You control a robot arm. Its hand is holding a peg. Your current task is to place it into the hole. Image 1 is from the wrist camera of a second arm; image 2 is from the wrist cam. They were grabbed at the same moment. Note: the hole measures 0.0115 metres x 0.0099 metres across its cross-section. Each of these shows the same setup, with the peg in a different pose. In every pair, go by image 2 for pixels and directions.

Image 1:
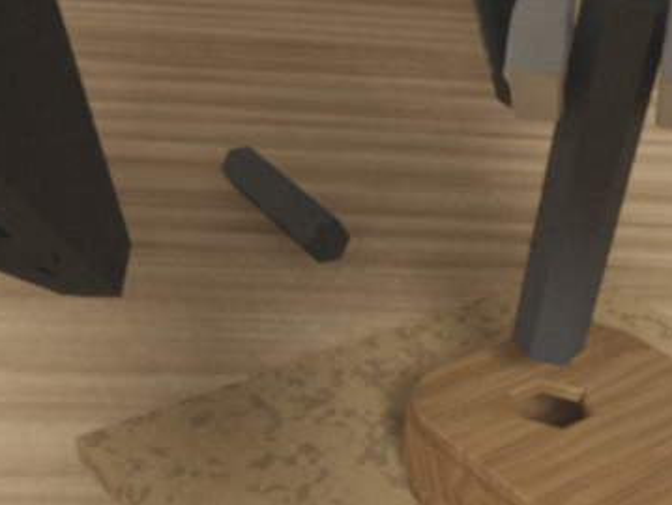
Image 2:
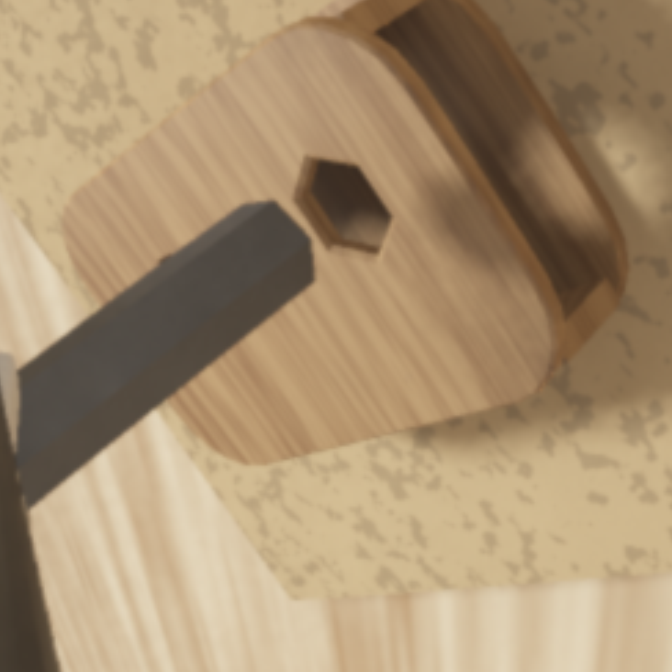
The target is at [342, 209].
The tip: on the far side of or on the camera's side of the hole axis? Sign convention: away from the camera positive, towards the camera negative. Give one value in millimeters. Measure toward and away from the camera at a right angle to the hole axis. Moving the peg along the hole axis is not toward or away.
-1.3

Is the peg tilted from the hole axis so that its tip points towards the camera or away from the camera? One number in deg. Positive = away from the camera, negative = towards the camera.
-6.0
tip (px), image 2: [282, 239]
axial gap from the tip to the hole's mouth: 8.9 mm

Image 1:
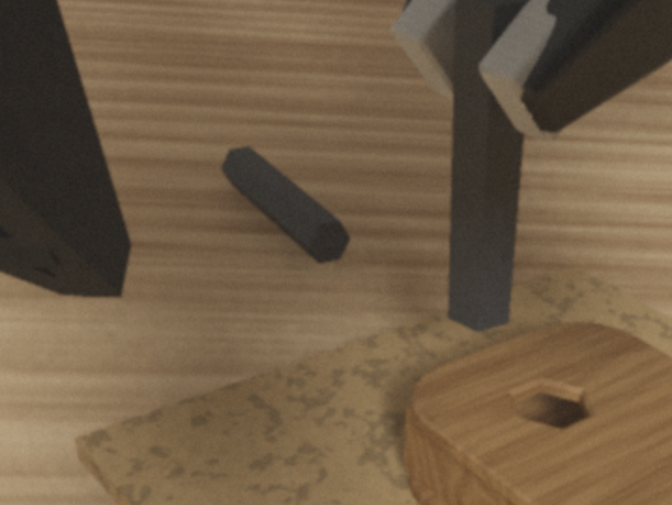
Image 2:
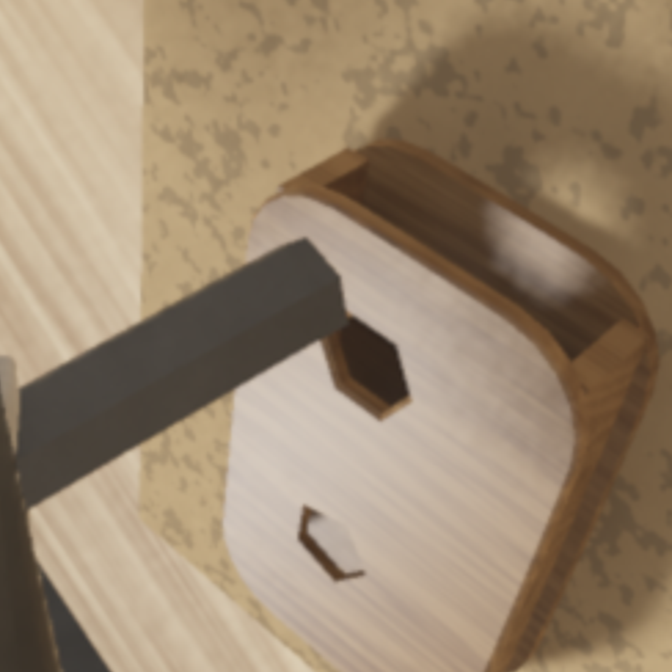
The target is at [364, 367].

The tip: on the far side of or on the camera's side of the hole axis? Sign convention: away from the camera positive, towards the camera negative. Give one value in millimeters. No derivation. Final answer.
-11.6

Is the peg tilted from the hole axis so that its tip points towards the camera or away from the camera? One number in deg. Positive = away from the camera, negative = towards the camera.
-10.1
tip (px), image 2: [317, 282]
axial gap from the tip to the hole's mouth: 7.8 mm

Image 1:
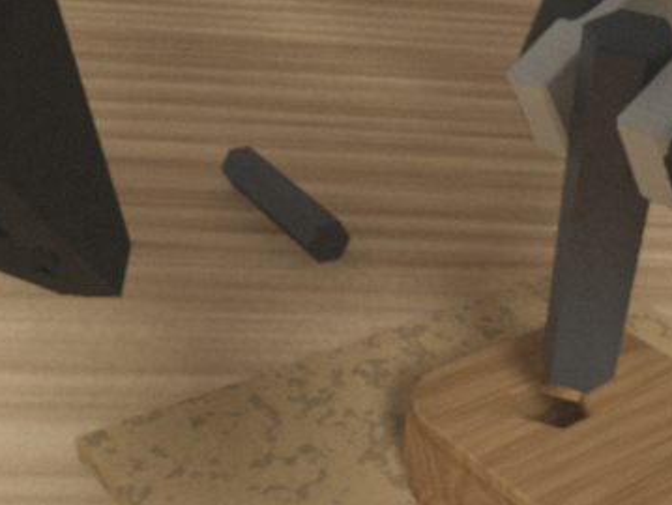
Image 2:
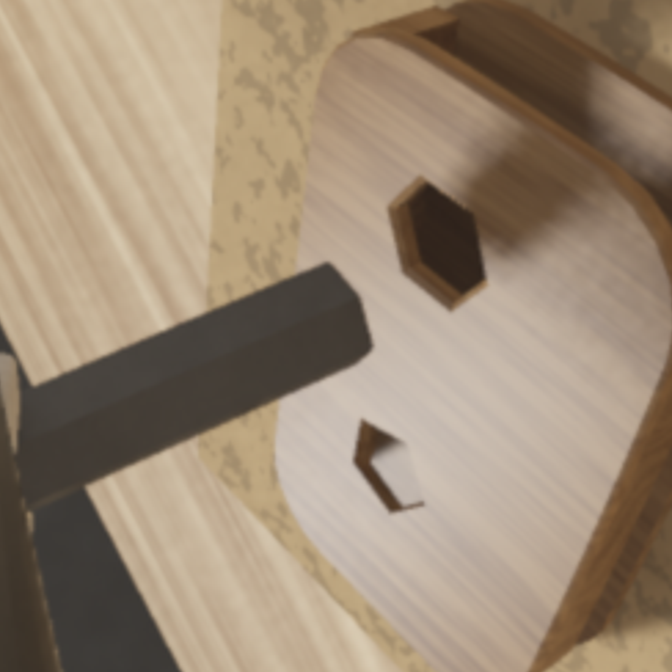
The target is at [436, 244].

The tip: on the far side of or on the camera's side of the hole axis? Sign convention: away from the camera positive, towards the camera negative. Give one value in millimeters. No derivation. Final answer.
4.7

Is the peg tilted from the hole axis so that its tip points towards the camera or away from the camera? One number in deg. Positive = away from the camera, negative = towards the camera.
-12.5
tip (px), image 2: [346, 312]
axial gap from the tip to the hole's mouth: 8.4 mm

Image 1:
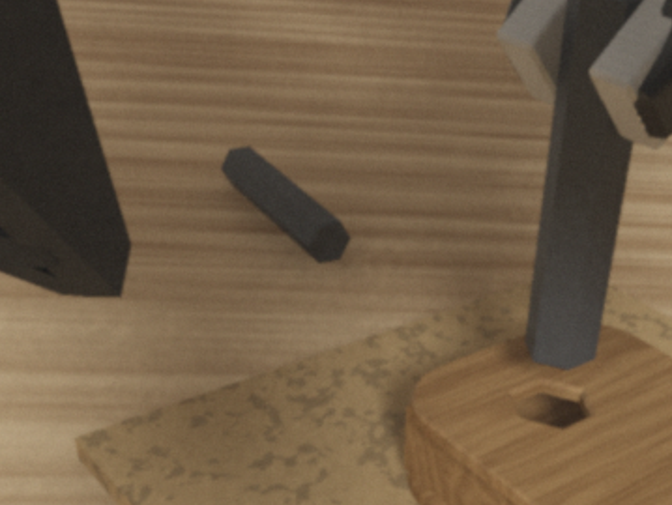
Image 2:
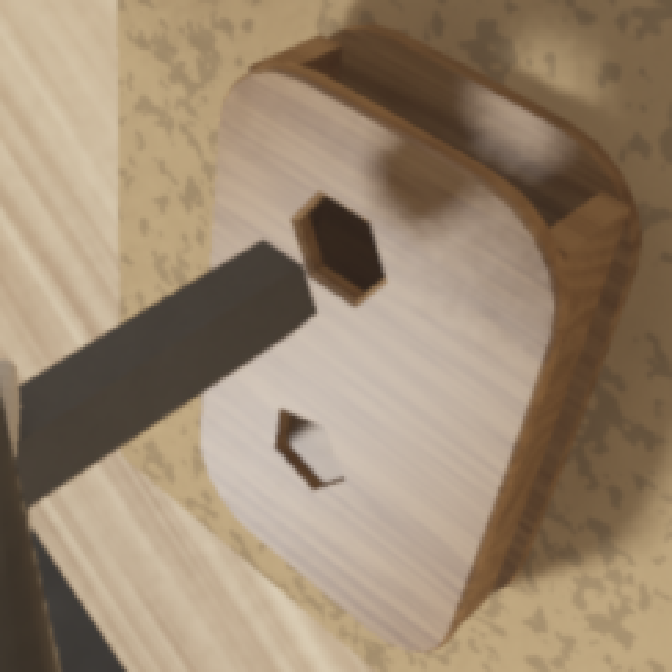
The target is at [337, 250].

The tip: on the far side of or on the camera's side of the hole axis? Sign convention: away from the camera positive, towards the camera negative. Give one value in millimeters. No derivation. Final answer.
0.0

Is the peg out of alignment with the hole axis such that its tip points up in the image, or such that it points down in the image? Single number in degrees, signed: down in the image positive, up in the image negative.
0.0

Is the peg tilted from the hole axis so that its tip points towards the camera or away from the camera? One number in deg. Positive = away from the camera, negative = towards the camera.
0.0
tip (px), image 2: [281, 284]
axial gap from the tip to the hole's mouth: 8.0 mm

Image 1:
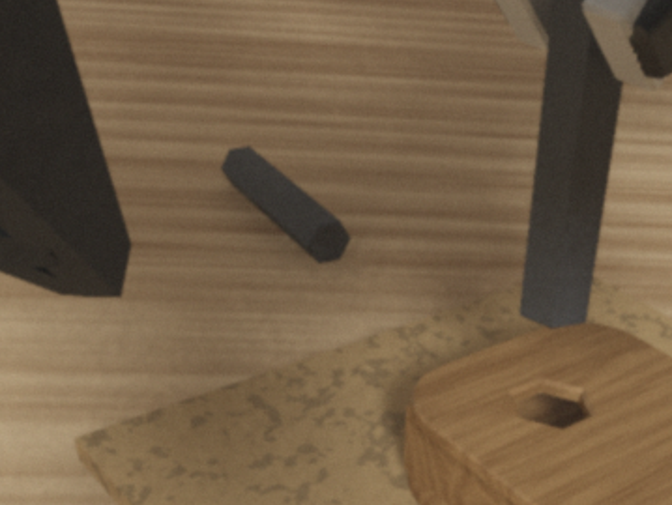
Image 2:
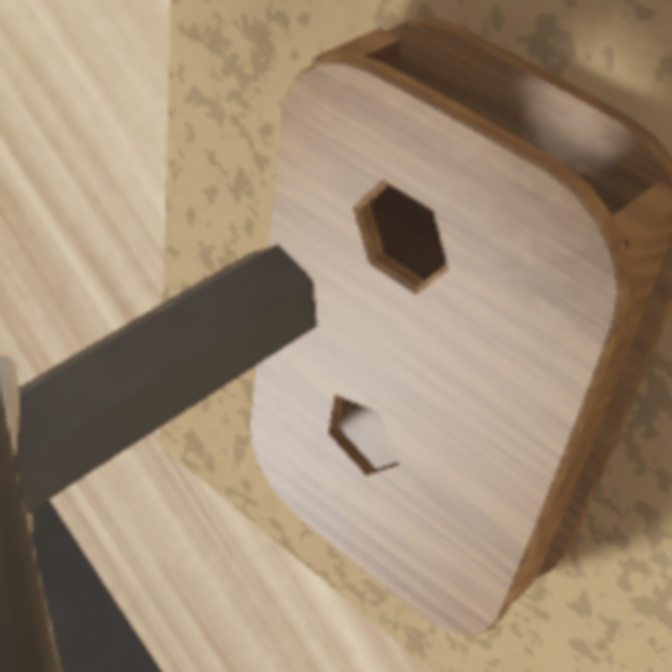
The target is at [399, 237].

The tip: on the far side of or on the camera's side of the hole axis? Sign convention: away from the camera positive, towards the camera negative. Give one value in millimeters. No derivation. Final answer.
0.9

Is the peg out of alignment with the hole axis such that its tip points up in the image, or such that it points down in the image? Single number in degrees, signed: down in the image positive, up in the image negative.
0.7

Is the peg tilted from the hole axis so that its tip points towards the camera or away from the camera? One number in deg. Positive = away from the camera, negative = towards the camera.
-0.6
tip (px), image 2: [285, 287]
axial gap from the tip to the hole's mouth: 14.7 mm
